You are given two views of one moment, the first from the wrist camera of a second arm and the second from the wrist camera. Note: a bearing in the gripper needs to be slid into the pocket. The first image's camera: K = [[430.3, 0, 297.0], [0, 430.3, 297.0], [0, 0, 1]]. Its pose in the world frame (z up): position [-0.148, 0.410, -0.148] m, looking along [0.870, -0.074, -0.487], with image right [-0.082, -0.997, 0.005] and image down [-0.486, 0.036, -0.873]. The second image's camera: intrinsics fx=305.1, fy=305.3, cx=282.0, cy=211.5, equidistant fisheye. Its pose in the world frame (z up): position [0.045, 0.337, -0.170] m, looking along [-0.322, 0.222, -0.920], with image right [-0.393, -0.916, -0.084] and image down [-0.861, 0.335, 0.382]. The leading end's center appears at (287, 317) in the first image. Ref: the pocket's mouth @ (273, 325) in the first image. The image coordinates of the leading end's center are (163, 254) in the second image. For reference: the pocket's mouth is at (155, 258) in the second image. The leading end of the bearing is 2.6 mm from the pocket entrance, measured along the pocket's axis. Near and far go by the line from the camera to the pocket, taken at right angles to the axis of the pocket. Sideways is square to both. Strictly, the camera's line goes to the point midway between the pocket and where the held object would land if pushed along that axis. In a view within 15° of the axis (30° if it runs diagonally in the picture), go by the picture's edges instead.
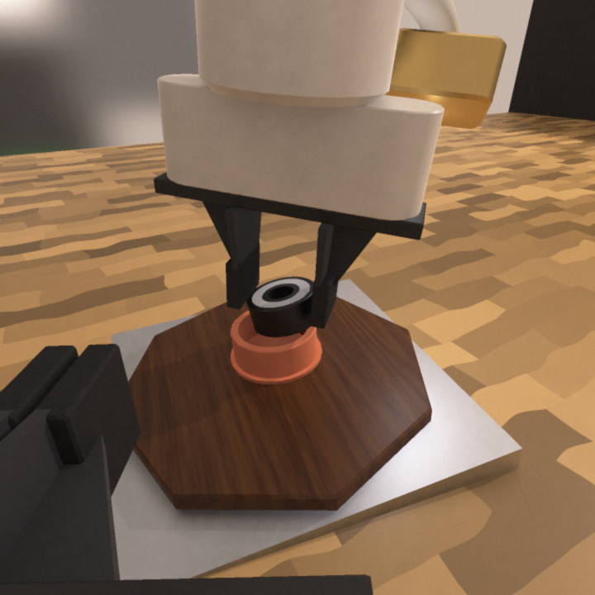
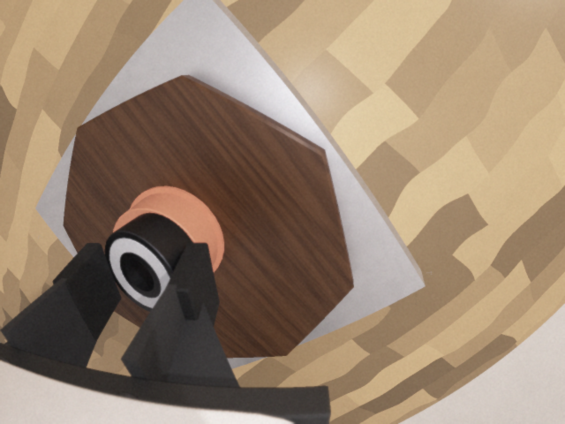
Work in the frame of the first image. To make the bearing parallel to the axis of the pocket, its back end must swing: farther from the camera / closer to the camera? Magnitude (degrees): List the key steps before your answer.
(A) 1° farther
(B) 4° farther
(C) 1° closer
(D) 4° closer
If it were straight, the bearing would be seen about 57° from end-on
It's seen about 61° from end-on
Its back end leans 61 - 57 = 4° farther from the camera, so its leading end points closer to the camera
So: D

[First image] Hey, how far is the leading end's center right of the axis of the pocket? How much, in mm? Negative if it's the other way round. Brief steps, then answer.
Leading end at (287, 317), pocket at (273, 325)
Gap along the axis ≈ 2.6 mm
Pushed straight in, it lands at (287, 322)
Its miss has a component of 14.7 px right
Scale that way ≈ 2.21 px/mm
Offset = 14.7 / 2.21 = 6.7 mm
So: 6.7

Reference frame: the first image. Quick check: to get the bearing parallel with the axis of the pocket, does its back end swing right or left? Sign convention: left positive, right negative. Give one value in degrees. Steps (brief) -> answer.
Leading end at (287, 317)
10 mm back along its center line: (282, 298)
If it were straight, that would be at (285, 298)
The difference has a component of 3.2 px left
At about 2.27 px/mm, that's 3.2 / 2.27 = 1.4 mm
Its back end leans asin(1.4 / 10) = 8° that way, so its leading end points right
So: -8

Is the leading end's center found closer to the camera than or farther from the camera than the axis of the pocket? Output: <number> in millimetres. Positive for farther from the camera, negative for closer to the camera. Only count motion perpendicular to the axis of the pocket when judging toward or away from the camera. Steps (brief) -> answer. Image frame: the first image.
The first image: leading end at (287, 317), pocket at (273, 325)
The second image: leading end at (163, 254), pocket at (155, 258)
Let g be the gap along the axis, d the offset away from the first image's camera, and s the offset to the right in the first image
s ≈ 6.7 mm
In the first image it looks 2.7 mm out along the axis: 0.83 g + 0.56 d - 0.01 s = 2.7
In the second image it looks 1.3 mm across the axis (right is positive): -0.93 d + 0.37 s = 1.3
Solving: g = 2.5 mm, d = 1.3 mm
So: 1.3
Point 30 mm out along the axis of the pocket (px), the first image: (266, 266)
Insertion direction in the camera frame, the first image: [0.07, 0.86, 0.51]
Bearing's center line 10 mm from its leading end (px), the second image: (145, 270)
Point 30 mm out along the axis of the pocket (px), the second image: (109, 313)
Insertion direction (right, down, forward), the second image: [0.14, -0.42, 0.90]
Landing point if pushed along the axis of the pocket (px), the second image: (166, 250)

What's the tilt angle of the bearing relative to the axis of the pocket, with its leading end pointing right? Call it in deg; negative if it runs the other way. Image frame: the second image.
7
